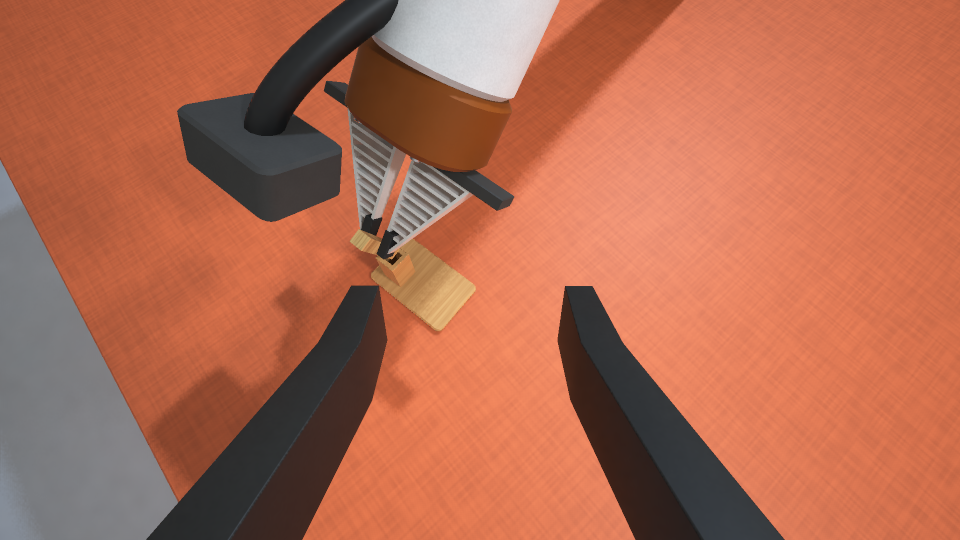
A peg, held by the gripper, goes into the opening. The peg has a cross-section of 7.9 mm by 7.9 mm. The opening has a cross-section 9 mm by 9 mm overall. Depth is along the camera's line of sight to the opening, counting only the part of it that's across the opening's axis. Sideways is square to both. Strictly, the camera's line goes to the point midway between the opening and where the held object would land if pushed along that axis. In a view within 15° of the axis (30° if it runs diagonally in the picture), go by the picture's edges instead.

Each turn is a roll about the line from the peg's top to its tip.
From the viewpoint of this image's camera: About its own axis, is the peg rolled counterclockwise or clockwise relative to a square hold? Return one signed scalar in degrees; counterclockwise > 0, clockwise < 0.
-1
